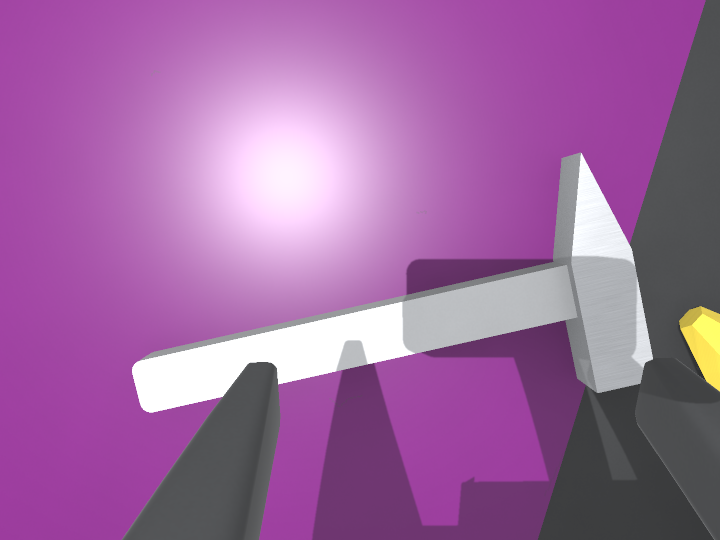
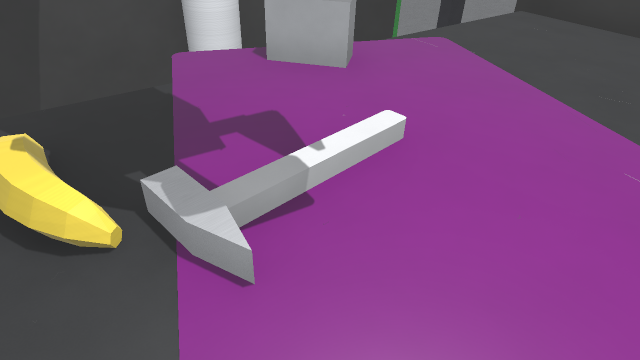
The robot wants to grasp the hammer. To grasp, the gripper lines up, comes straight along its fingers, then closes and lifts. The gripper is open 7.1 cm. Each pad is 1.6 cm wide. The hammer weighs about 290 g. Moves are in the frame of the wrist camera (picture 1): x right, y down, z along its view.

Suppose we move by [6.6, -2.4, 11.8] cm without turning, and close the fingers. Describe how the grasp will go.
A finger hits the hammer on the way in.

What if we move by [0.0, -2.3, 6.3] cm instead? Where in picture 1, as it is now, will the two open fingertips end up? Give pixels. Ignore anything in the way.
[305, 273] and [547, 270]

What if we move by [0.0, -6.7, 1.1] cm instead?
[283, 69] and [615, 66]
